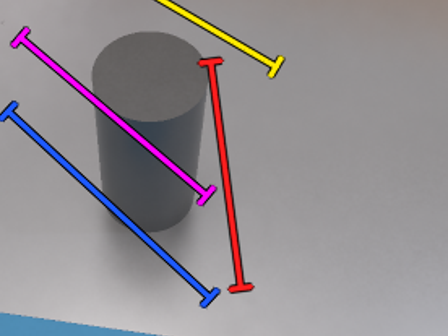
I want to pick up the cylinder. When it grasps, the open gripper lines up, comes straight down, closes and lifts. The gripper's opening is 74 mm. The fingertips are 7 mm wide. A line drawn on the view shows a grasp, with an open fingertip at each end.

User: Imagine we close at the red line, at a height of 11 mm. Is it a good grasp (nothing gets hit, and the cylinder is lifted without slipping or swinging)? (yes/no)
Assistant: no
